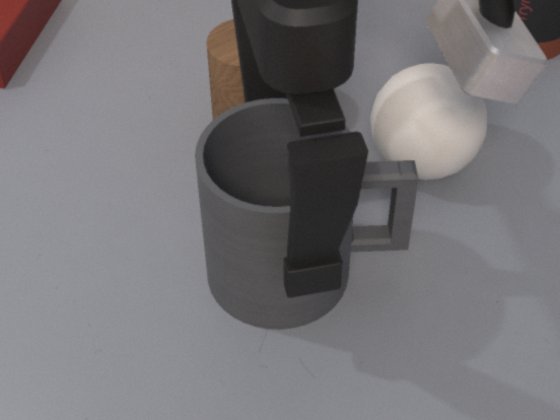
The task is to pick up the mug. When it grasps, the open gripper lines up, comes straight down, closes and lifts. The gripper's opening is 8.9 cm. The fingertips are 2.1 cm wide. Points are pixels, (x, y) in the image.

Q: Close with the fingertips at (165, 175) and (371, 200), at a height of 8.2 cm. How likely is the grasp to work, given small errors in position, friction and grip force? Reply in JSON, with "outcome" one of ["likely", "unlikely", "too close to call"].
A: {"outcome": "too close to call"}
